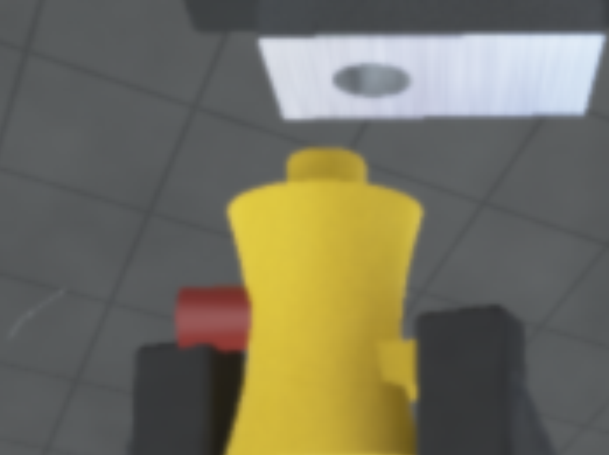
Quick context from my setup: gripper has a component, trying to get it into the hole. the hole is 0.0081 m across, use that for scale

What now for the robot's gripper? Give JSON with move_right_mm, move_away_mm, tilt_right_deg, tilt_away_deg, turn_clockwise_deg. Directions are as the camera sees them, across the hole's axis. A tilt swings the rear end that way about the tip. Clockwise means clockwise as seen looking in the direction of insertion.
{"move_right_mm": 4.6, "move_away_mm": 1.3, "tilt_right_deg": 0, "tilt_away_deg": 0, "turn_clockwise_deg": 0}

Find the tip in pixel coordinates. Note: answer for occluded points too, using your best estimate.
[326, 161]

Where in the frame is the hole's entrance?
[372, 80]

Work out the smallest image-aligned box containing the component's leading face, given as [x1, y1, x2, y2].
[287, 147, 364, 175]

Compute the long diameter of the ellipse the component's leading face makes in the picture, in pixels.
78 px

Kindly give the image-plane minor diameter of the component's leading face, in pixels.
28 px

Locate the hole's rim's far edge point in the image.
[371, 97]

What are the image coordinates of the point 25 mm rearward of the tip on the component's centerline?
[326, 416]

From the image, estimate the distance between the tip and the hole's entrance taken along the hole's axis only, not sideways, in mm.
9.3 mm

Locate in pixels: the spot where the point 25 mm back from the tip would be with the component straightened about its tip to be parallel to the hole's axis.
[326, 416]

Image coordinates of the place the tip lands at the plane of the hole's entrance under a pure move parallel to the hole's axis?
[326, 74]
